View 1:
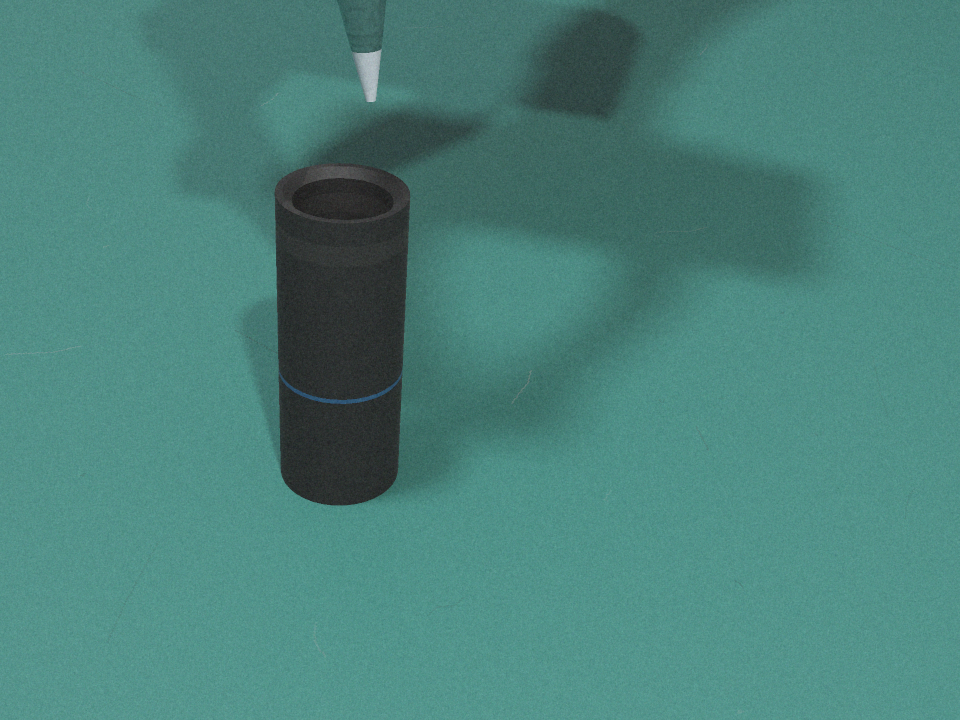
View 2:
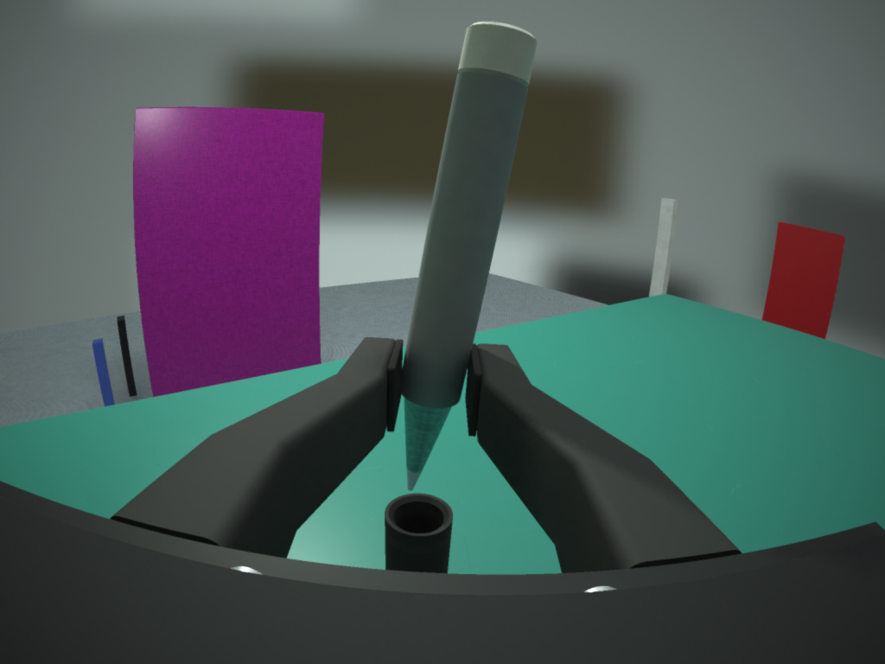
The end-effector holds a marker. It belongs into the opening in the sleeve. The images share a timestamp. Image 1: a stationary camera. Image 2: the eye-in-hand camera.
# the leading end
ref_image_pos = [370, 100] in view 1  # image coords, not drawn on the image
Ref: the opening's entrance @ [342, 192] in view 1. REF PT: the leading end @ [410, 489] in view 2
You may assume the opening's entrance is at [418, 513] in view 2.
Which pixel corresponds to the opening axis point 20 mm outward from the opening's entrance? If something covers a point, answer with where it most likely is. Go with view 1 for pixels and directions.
[344, 77]
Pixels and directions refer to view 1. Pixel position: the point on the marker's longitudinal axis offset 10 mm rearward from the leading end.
[365, 39]
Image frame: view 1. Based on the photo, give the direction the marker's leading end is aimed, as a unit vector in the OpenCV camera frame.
[0.04, 0.87, 0.48]
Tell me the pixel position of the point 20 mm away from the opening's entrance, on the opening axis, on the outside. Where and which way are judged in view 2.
[420, 463]
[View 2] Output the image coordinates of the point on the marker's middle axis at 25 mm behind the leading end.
[424, 420]
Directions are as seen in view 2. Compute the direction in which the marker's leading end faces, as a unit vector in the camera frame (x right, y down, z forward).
[-0.19, 0.92, 0.35]
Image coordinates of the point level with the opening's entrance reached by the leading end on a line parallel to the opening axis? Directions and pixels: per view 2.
[409, 524]
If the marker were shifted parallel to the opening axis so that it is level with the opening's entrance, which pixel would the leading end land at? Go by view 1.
[368, 180]
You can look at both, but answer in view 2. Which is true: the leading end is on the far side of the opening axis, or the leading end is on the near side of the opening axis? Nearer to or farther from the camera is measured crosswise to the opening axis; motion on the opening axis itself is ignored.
Near side
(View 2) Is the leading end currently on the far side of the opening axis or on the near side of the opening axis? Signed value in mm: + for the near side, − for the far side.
5.7
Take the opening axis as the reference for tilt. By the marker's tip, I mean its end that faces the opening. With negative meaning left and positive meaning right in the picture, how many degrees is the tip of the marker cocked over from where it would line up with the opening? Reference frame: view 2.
-7°
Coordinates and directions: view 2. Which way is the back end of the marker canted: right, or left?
It's canted right.
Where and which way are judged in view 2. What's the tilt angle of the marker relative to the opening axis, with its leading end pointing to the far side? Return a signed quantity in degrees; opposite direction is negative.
3
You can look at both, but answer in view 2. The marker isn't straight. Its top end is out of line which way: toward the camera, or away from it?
toward
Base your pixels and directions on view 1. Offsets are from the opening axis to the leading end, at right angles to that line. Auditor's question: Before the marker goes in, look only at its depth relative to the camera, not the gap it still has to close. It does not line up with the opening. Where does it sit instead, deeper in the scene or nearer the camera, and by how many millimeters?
Deeper in the scene, 4.7 mm
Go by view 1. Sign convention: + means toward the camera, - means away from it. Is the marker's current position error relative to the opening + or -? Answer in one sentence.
The error is -.
